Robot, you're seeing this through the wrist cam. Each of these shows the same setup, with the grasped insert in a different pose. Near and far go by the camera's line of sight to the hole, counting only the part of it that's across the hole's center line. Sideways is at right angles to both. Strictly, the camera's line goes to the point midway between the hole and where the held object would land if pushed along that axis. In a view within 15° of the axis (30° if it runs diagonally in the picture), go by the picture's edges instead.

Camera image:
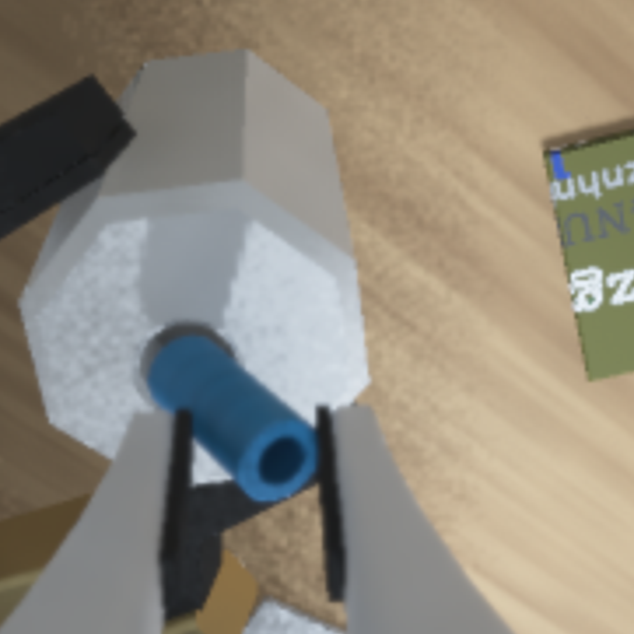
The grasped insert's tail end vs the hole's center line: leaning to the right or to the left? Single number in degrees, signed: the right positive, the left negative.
29
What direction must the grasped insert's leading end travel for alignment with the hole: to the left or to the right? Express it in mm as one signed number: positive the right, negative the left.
0.2
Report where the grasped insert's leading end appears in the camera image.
[185, 373]
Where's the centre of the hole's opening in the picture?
[188, 370]
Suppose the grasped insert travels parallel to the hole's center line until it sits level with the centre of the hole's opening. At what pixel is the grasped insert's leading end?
[187, 355]
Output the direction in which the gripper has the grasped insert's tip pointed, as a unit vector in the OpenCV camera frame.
[-0.54, -0.37, 0.76]

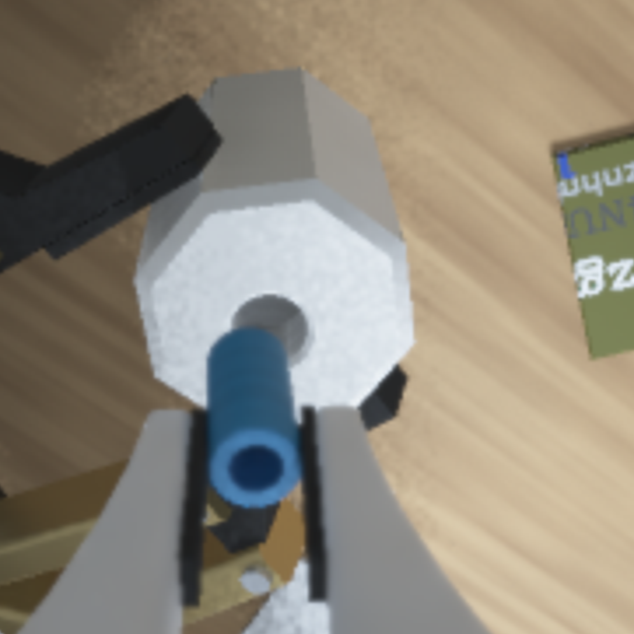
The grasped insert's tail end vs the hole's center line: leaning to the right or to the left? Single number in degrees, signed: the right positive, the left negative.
3
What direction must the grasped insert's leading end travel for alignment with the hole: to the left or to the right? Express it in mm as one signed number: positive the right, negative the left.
2.3
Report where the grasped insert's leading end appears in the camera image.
[247, 363]
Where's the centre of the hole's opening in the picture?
[269, 332]
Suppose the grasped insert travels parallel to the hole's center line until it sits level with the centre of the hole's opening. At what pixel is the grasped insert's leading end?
[249, 251]
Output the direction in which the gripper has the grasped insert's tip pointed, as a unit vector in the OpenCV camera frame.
[-0.11, -0.45, 0.89]

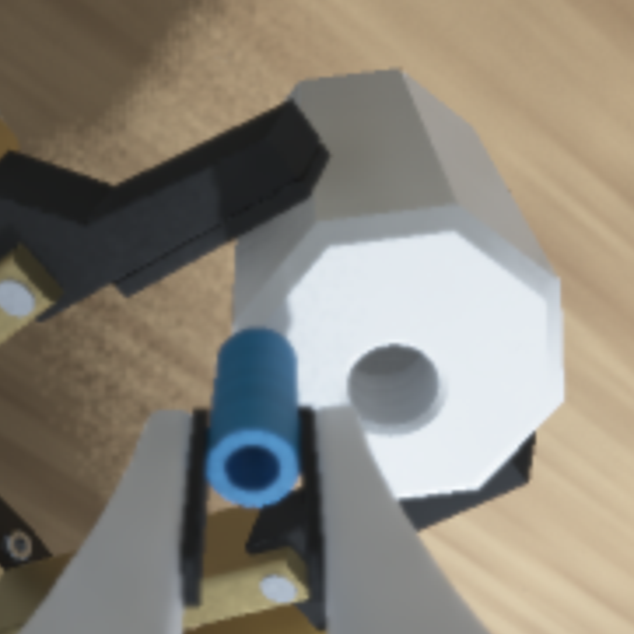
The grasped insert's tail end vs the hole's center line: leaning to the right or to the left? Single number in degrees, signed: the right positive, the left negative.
-1
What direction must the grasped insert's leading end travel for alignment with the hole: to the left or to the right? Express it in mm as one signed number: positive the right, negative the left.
12.7
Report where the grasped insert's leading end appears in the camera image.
[257, 363]
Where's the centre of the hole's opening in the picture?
[393, 389]
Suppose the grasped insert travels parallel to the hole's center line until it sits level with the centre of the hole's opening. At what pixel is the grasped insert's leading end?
[257, 352]
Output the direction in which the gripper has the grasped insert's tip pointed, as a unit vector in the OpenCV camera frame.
[-0.04, -0.44, 0.89]

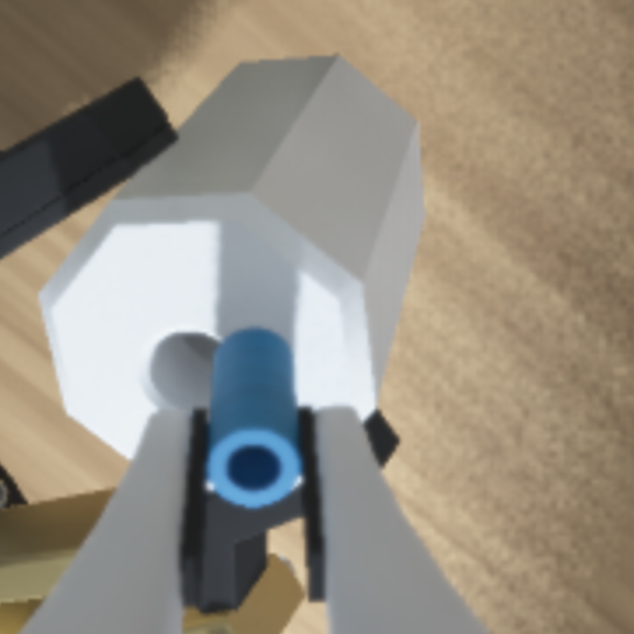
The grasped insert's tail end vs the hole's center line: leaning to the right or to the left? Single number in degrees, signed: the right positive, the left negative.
11
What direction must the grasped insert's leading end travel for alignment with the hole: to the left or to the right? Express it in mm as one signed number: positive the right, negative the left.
-4.7
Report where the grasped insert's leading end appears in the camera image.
[254, 364]
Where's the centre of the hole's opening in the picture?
[192, 377]
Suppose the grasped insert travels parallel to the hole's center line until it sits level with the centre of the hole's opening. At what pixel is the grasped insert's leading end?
[256, 359]
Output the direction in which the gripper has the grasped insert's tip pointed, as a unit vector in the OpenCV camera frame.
[-0.06, -0.44, 0.90]

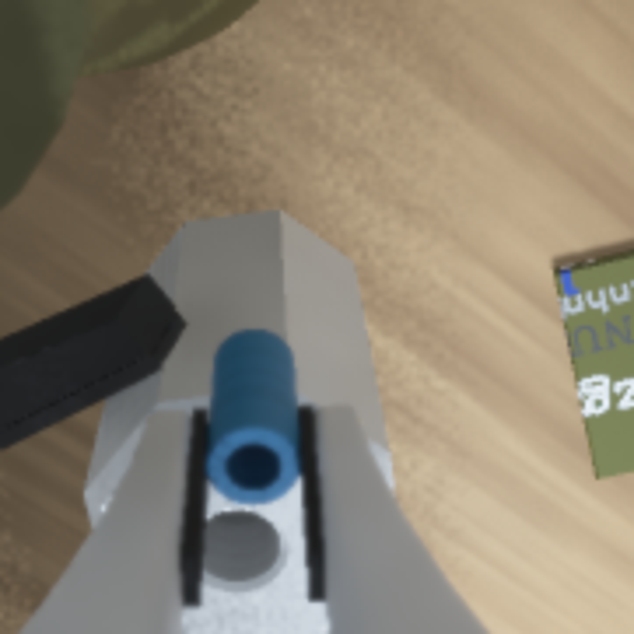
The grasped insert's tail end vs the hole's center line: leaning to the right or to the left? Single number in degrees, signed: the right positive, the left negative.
0
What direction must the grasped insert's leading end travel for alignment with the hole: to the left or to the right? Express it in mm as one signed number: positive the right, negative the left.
-1.3
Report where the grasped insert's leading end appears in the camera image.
[254, 365]
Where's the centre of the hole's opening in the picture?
[237, 551]
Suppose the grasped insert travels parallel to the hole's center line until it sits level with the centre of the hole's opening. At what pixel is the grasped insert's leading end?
[254, 350]
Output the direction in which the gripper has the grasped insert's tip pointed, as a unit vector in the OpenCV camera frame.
[-0.07, -0.43, 0.90]

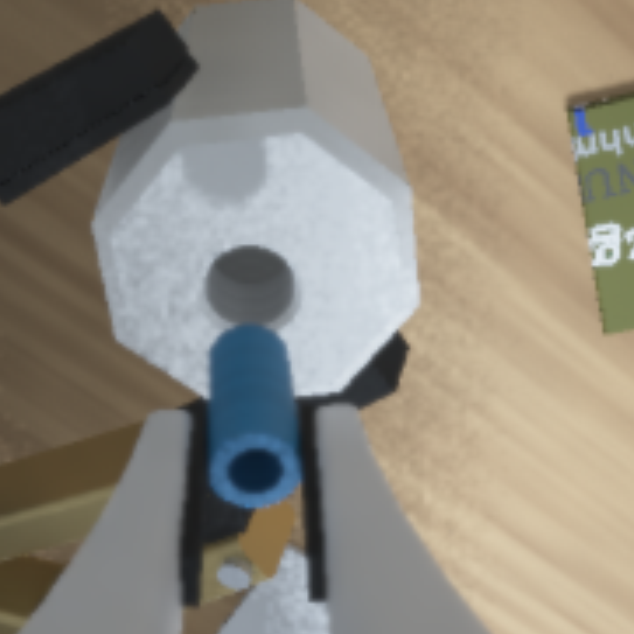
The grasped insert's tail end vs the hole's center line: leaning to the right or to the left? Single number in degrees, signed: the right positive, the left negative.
2
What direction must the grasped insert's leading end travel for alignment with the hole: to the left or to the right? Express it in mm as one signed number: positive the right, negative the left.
0.0
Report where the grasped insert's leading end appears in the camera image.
[248, 360]
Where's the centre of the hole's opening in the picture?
[249, 290]
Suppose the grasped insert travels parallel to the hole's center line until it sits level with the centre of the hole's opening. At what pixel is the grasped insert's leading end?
[249, 307]
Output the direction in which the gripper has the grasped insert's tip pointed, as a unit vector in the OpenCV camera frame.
[-0.10, -0.48, 0.87]

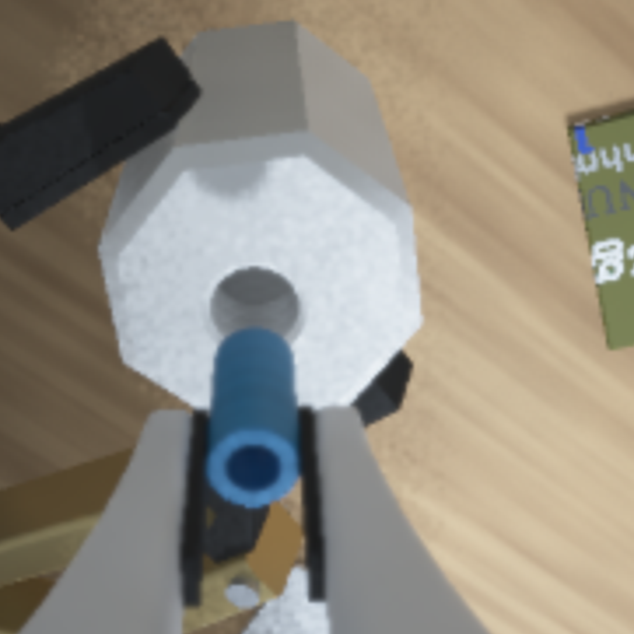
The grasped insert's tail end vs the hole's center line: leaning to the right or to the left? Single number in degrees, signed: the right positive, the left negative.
0
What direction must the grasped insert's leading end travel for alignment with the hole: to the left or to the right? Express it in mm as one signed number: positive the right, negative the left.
0.0
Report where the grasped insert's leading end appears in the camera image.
[254, 364]
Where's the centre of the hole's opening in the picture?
[254, 311]
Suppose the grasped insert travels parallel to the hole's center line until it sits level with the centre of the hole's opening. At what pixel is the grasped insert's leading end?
[254, 311]
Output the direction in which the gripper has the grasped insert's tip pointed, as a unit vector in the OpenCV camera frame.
[-0.06, -0.44, 0.90]

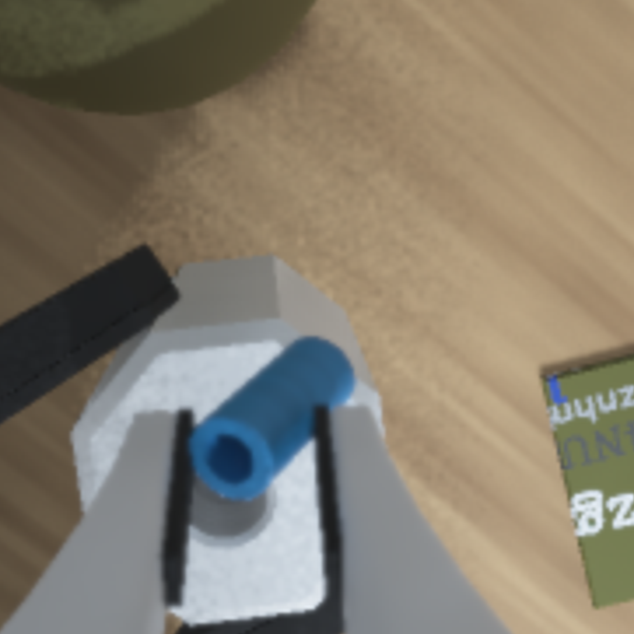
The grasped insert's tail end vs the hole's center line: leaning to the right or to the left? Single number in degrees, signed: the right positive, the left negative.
-27
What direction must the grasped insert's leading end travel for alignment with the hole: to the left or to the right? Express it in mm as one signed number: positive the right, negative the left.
-9.4
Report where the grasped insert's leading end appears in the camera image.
[317, 374]
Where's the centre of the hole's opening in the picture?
[223, 498]
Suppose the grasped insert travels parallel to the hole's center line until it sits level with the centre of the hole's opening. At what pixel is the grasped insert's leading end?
[312, 354]
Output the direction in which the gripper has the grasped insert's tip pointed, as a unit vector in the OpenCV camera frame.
[0.38, -0.35, 0.86]
